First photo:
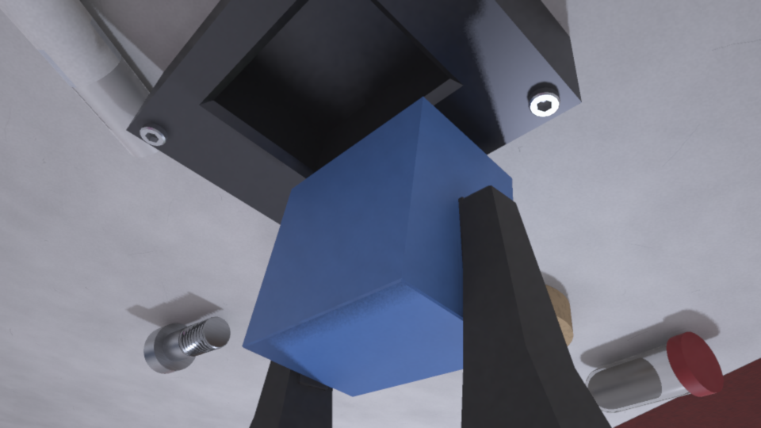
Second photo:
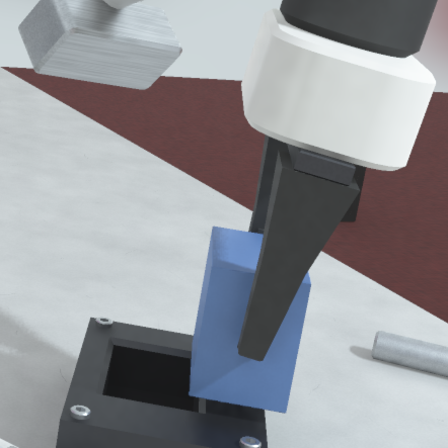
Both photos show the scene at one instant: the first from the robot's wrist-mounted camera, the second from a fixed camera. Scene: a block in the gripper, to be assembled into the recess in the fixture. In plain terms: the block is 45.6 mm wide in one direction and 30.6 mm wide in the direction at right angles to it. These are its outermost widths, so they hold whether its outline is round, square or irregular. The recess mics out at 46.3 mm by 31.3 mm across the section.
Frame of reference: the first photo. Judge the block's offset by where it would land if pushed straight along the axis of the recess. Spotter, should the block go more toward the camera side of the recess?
Yes

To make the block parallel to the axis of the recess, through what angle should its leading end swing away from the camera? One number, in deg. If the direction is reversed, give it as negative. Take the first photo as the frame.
0
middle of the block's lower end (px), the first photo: (396, 182)
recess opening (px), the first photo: (323, 95)
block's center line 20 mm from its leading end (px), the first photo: (386, 249)
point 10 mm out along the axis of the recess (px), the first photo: (313, 125)
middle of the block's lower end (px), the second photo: (236, 376)
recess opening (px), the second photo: (154, 372)
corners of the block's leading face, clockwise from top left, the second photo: (192, 343), (279, 358), (285, 414), (188, 396)
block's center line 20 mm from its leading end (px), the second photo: (246, 320)
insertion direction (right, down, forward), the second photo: [-0.13, 0.96, 0.24]
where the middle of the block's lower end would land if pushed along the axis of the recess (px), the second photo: (233, 390)
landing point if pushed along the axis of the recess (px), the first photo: (398, 168)
